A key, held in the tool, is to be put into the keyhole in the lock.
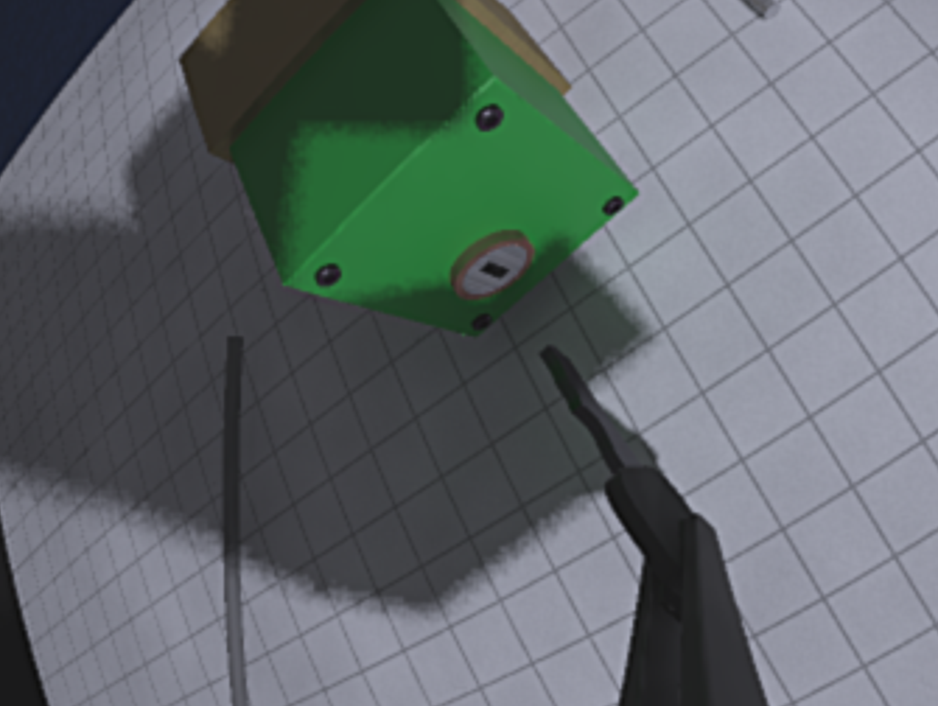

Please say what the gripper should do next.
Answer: It's lined up and straight, so slide it straight in.
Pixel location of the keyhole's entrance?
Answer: [495, 270]
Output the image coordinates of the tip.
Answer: [546, 349]
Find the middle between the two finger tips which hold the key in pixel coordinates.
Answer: [679, 536]
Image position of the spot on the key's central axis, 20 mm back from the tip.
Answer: [605, 437]
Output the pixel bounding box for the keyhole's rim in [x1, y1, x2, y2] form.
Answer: [478, 260, 511, 279]
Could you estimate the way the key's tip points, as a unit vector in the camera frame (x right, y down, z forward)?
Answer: [-0.55, -0.73, 0.40]
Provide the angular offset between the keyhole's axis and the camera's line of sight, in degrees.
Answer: 61
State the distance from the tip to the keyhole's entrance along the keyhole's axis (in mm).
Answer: 19.8
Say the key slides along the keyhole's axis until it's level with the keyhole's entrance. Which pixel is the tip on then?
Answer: [495, 270]
